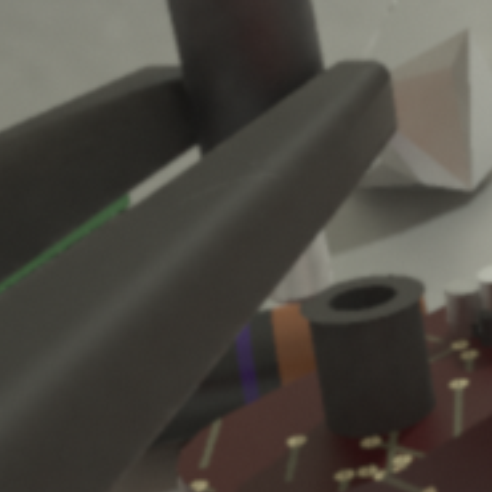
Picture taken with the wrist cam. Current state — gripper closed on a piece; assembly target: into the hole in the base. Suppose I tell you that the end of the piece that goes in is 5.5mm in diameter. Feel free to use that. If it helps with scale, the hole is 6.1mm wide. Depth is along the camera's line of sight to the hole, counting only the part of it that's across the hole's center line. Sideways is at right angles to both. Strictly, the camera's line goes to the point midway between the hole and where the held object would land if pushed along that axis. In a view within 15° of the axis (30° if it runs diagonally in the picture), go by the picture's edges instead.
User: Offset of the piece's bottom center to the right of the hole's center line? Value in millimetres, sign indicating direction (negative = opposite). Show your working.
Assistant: Bottom at (300, 295), hole at (362, 298)
Gap along the axis ≈ 6.3 mm
Pushed straight in, it lands at (311, 361)
Its miss has a component of 60.8 px left
Scale that way ≈ 12.21 px/mm
Offset = 60.8 / 12.21 = 5.0 mm
=> -5.0
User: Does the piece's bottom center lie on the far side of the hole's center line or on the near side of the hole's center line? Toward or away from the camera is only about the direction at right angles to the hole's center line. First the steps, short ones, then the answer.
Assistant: Bottom at (300, 295), hole at (362, 298)
Gap along the axis ≈ 6.3 mm
Pushed straight in, it lands at (311, 361)
Its miss has a component of 51.4 px to the near side
Scale that way ≈ 4.21 px/mm
Offset = 51.4 / 4.21 = 12.2 mm
=> Near side
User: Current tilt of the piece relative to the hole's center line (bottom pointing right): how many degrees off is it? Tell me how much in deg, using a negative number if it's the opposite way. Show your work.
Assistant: Bottom at (300, 295)
20 mm back along its center line: (255, 73)
If it were straight, that would be at (261, 73)
The difference has a component of 5.9 px left
At about 13.58 px/mm, that's 5.9 / 13.58 = 0.4 mm
Its upper end leans asin(0.4 / 20) = 1° that way, so its bottom points right
=> 1
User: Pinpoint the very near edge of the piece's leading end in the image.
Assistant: (301, 303)
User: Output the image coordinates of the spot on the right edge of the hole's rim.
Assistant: (397, 291)
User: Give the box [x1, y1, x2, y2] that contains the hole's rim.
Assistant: [327, 285, 397, 312]
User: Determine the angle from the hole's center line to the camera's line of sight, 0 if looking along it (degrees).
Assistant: 68°
